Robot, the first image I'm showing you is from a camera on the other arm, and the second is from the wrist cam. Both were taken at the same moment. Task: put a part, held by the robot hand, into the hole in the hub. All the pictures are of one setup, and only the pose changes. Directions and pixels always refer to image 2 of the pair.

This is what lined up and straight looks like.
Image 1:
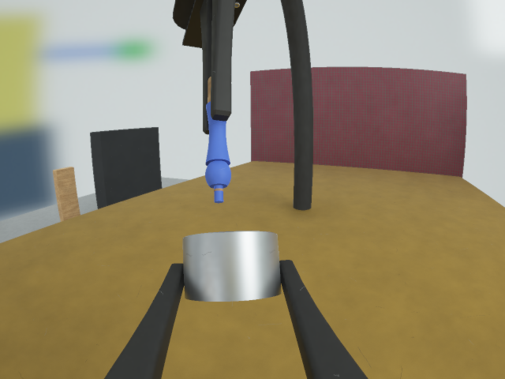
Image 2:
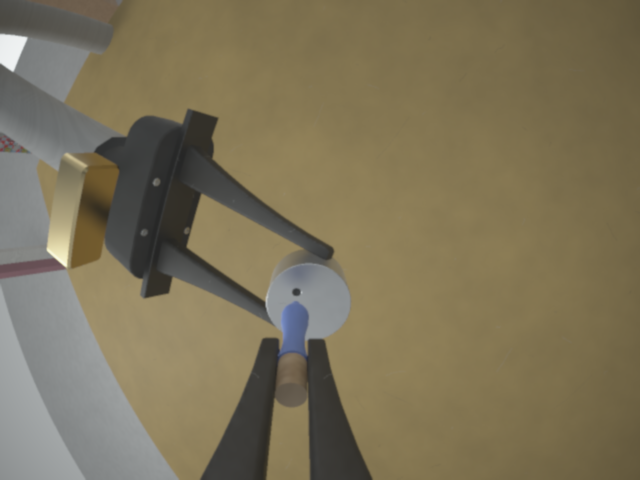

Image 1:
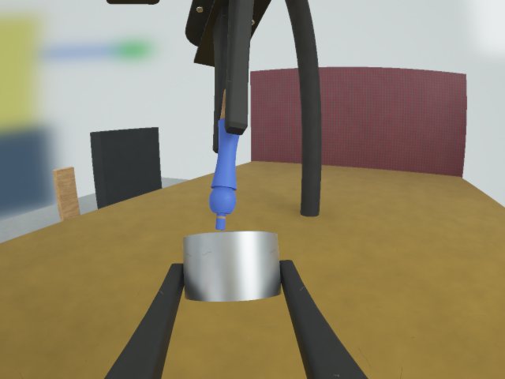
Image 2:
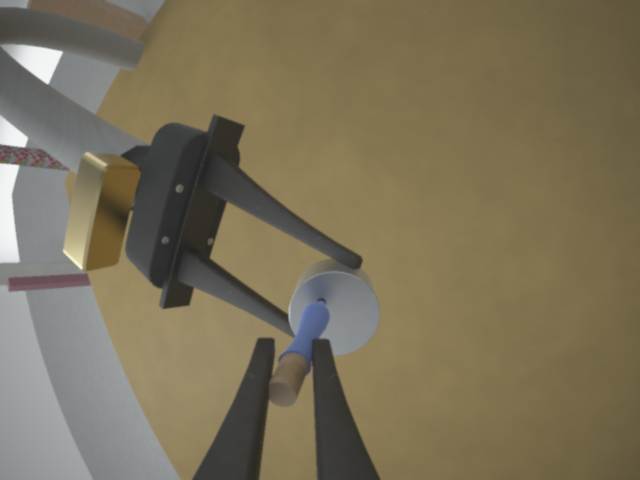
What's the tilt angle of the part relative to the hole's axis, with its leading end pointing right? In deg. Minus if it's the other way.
8
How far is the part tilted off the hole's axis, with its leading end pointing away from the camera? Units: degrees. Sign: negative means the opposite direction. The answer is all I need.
-6
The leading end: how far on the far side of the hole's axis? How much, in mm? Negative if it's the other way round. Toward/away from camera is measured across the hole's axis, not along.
0.0
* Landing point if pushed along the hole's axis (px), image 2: [321, 302]

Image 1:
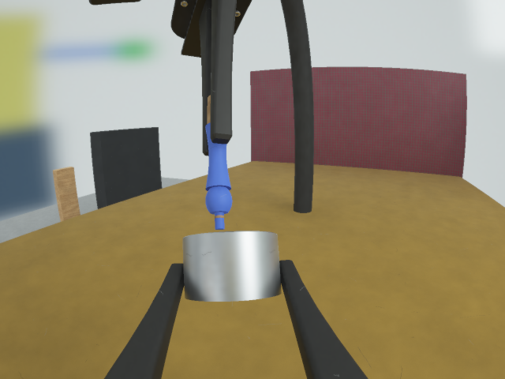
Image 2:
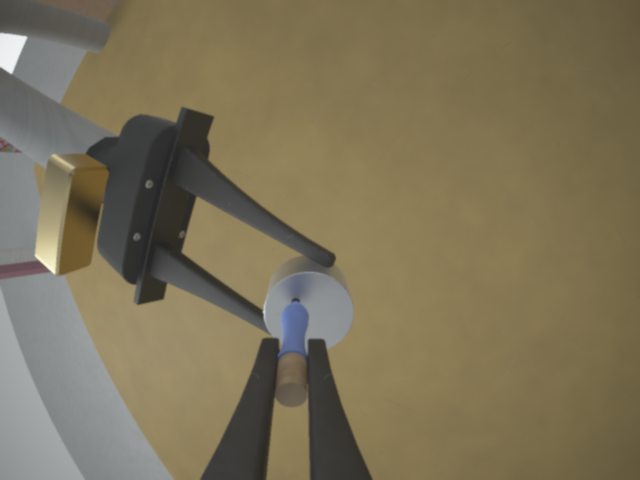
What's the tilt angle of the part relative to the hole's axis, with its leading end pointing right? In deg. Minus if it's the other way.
0
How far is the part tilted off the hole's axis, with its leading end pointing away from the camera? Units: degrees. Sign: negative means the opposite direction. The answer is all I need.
0
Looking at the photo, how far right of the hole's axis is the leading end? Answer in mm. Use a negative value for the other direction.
0.0
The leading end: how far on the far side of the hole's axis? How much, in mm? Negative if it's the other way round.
0.0
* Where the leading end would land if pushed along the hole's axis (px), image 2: [296, 302]

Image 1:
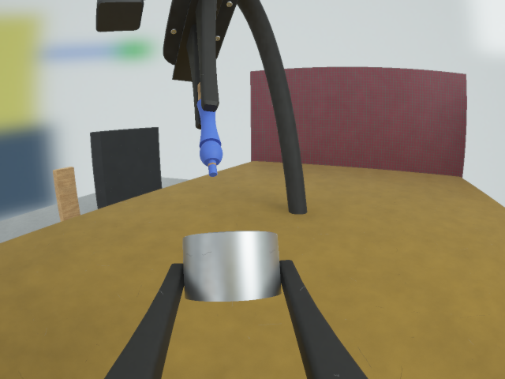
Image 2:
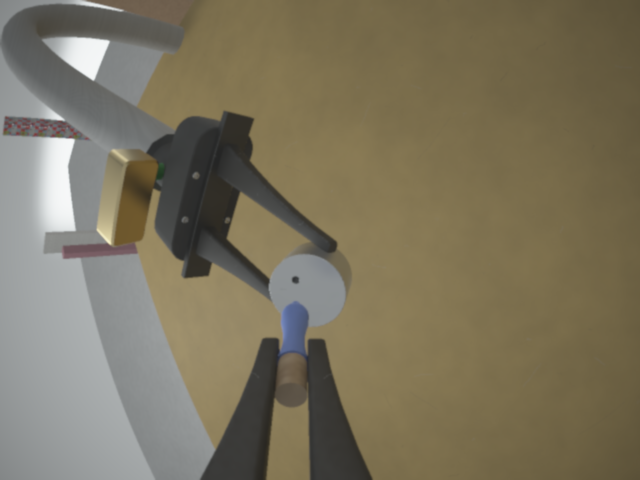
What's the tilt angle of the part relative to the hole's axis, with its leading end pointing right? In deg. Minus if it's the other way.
-14
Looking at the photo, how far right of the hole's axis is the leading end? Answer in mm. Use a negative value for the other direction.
7.7
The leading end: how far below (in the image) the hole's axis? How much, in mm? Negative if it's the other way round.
0.0
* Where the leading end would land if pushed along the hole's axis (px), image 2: [310, 281]
